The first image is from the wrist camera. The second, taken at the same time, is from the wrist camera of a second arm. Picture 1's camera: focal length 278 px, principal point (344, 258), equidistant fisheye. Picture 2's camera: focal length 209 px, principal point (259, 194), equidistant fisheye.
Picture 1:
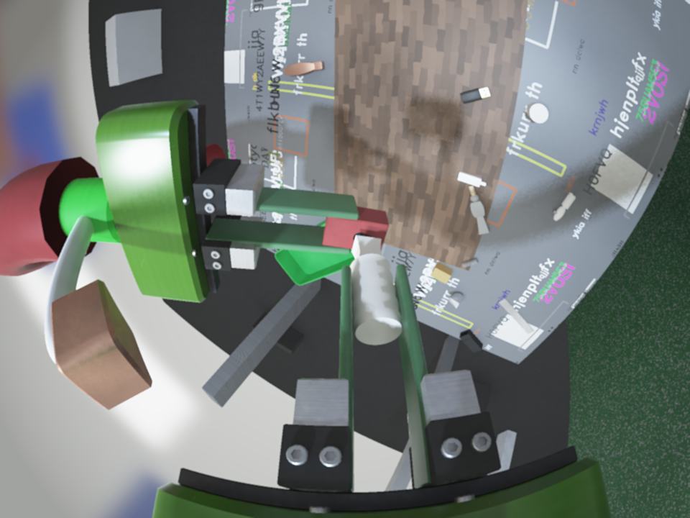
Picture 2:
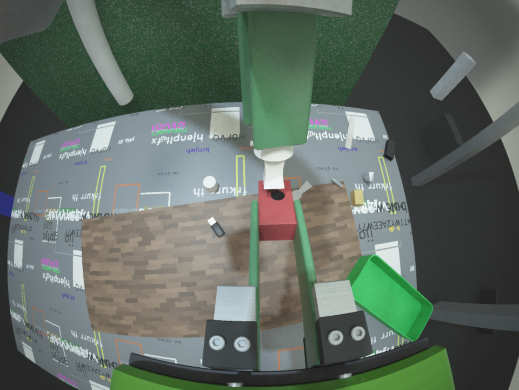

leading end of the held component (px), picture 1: (365, 237)
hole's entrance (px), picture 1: (360, 238)
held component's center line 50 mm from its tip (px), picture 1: (375, 307)
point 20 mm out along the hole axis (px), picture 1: (362, 261)
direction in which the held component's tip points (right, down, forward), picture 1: [-0.03, -0.64, 0.77]
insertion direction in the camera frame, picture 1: [0.00, -0.64, 0.77]
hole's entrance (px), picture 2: (277, 195)
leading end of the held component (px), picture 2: (273, 189)
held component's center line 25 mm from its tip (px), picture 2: (273, 152)
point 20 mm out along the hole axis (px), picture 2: (279, 167)
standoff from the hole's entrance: 2.4 mm
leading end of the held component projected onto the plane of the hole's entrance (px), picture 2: (273, 192)
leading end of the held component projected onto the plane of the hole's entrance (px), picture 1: (365, 235)

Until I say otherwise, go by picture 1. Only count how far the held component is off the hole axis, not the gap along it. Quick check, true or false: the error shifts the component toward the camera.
True

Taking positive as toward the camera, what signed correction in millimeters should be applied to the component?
-1.8 mm

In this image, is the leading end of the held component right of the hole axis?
yes

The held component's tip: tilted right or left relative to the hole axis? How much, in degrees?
left, 2 degrees
